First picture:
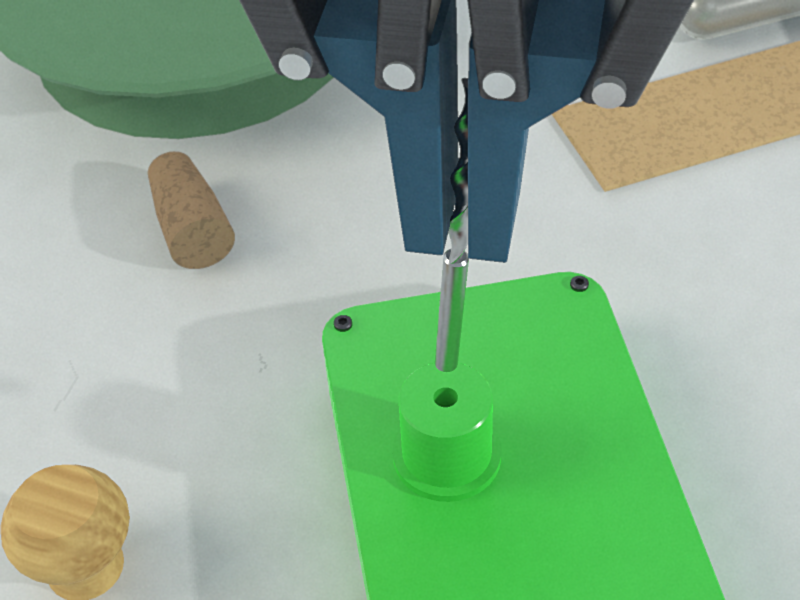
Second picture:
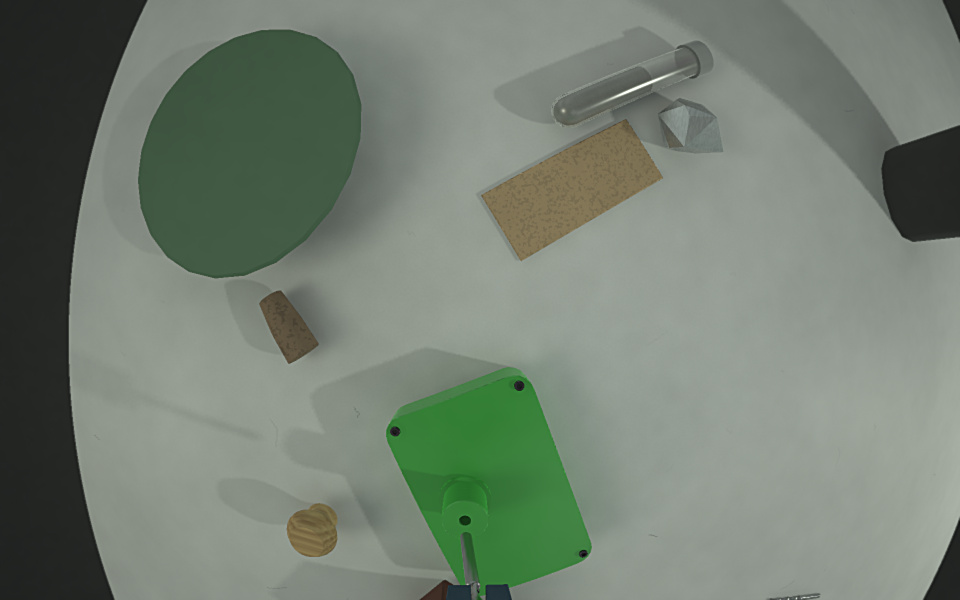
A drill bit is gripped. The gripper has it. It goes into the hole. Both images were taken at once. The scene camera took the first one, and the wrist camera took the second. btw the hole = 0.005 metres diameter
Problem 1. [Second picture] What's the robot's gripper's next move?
Swing the drill bit's back end 4° left, pivoting on its leading end. Then guide it straight in.
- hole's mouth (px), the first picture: (445, 397)
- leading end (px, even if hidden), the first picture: (446, 364)
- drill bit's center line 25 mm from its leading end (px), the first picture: (454, 279)
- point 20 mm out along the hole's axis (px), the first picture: (444, 333)
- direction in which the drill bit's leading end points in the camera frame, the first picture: [-0.03, 0.64, 0.77]
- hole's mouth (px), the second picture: (465, 520)
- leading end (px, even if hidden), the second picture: (465, 536)
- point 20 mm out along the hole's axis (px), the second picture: (464, 547)
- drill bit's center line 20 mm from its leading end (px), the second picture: (470, 566)
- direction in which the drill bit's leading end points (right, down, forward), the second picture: [-0.10, -0.01, 0.99]
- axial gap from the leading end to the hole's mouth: 11 mm
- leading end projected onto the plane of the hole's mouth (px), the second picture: (465, 521)
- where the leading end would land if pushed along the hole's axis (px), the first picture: (447, 399)
